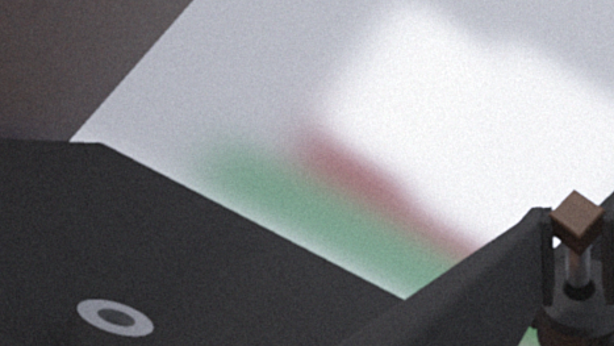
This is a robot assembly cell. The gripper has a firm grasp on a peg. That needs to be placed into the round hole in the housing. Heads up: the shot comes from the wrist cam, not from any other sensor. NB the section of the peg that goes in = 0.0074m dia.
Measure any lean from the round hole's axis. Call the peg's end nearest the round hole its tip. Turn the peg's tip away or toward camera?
toward
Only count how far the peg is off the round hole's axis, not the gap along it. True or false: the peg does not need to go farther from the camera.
True
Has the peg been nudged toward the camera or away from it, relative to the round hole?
Away from it
